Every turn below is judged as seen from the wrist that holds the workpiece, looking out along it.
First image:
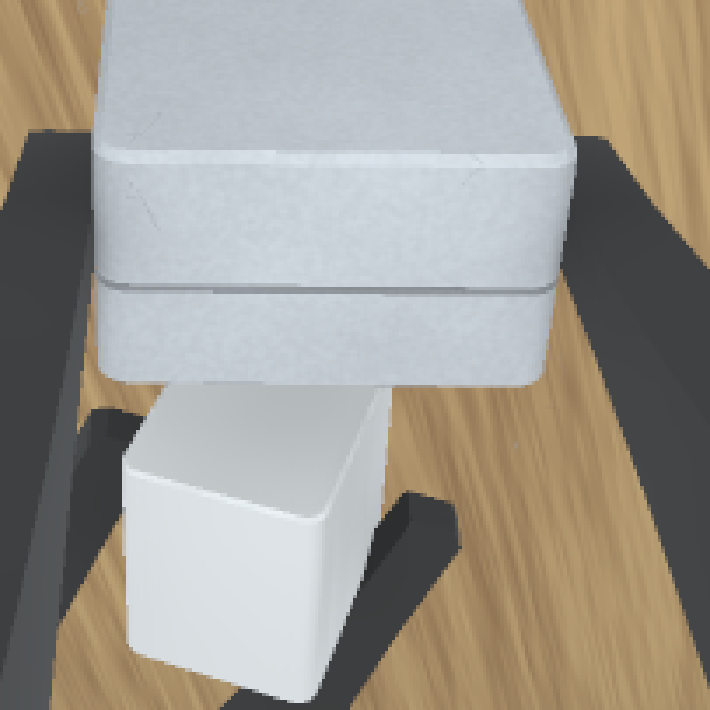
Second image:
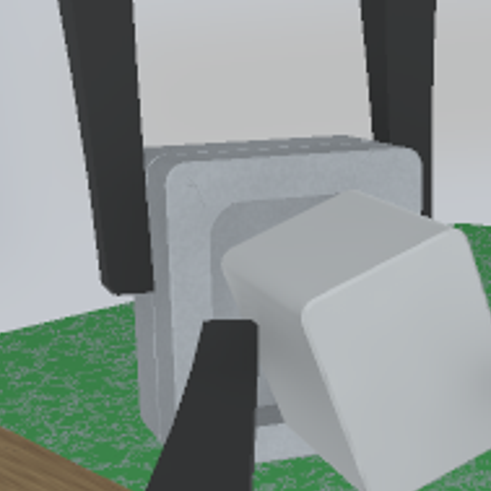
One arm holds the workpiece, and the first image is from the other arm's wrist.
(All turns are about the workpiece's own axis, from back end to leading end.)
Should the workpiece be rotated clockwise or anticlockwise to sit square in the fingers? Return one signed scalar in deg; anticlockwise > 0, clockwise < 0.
-21.9
